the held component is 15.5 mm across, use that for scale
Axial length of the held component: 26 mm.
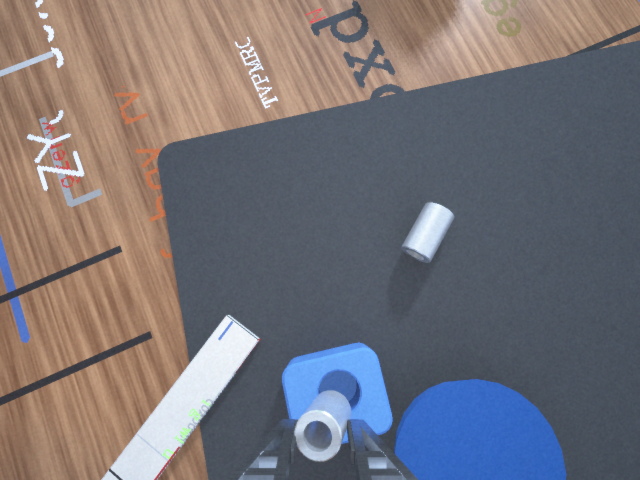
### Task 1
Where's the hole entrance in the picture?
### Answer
(339, 392)
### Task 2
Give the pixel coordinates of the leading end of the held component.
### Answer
(331, 411)
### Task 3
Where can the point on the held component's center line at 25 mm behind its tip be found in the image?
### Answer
(317, 435)
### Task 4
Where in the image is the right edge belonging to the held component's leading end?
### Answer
(351, 412)
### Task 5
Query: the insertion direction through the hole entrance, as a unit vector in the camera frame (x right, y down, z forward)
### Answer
[0.01, 0.19, 0.98]
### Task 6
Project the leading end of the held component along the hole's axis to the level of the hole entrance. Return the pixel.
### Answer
(330, 405)
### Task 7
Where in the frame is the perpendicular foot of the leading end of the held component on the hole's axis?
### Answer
(340, 397)
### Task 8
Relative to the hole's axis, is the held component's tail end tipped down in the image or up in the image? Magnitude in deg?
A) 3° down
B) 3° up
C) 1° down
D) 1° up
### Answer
A
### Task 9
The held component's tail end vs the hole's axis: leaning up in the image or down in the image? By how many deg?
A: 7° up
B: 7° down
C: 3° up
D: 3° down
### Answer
D
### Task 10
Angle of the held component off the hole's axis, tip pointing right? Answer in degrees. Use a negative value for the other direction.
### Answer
11
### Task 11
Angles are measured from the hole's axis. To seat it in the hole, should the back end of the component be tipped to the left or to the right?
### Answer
right
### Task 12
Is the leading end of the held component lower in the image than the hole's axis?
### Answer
Yes
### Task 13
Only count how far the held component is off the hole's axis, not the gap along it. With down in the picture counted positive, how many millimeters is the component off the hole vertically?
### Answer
5.0 mm
